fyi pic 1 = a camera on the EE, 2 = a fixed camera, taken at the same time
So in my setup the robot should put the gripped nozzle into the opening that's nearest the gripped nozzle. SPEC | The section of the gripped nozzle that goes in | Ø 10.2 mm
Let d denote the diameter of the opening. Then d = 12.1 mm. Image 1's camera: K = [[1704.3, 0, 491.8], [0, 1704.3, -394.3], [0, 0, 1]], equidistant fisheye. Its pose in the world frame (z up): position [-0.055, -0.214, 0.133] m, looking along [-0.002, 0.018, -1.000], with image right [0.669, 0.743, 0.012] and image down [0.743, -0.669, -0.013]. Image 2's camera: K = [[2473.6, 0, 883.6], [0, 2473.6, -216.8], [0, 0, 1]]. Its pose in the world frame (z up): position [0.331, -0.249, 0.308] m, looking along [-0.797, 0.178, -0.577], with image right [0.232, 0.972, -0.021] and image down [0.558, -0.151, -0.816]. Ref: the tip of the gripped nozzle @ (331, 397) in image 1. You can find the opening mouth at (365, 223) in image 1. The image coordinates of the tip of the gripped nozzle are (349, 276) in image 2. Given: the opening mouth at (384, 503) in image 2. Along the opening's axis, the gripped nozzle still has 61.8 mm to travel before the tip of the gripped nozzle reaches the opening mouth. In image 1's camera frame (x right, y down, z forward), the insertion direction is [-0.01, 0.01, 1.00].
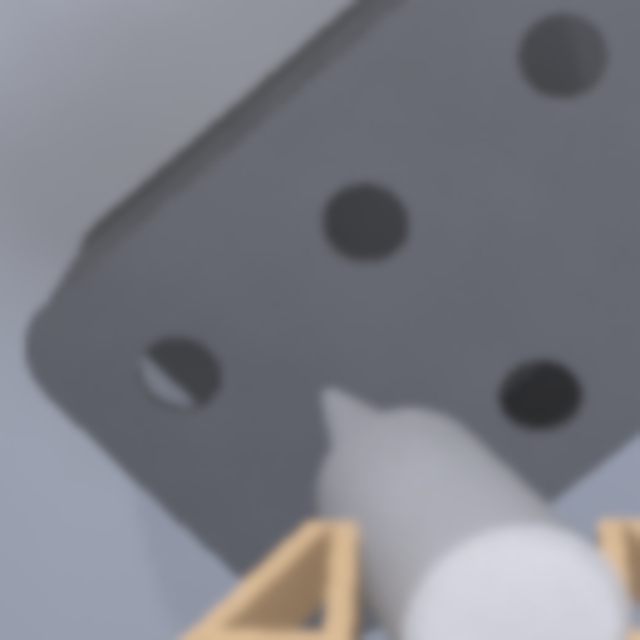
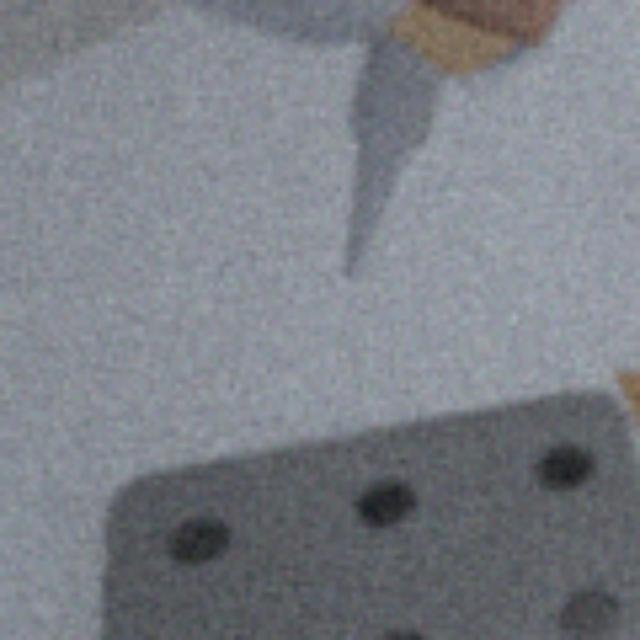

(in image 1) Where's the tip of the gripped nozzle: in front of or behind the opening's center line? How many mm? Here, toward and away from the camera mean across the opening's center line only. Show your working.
Image 1: leading end at (331, 397), opening at (365, 223)
Image 2: leading end at (349, 276), opening at (384, 503)
Let g be the gap along the axis, d the offset away from image 1's camera, and s the offset to the right in image 1
s ≈ -0.3 mm
In image 1 it looks 18.8 mm out along the axis: 0.35 g + 0.94 d = 18.8
In image 2 it looks 41.3 mm out along the axis: 0.64 g - 0.41 d - 0.65 s = 41.3
Solving: g = 62.2 mm, d = -3.2 mm
Final answer: in front, 3.2 mm
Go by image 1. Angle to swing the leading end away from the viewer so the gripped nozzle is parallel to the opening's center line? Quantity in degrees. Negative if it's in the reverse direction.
-15
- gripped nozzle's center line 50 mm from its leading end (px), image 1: (441, 538)
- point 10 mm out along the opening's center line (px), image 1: (361, 249)
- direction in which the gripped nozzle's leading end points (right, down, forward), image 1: [-0.25, 0.23, 0.94]
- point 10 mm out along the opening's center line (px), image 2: (377, 470)
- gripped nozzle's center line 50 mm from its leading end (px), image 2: (404, 70)
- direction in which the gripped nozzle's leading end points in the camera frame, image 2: [-0.30, 0.82, 0.49]
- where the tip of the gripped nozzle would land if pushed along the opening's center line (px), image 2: (394, 493)
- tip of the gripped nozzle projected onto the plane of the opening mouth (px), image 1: (366, 204)
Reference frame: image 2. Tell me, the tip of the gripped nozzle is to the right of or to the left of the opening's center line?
right
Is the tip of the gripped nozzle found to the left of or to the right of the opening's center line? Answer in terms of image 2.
right
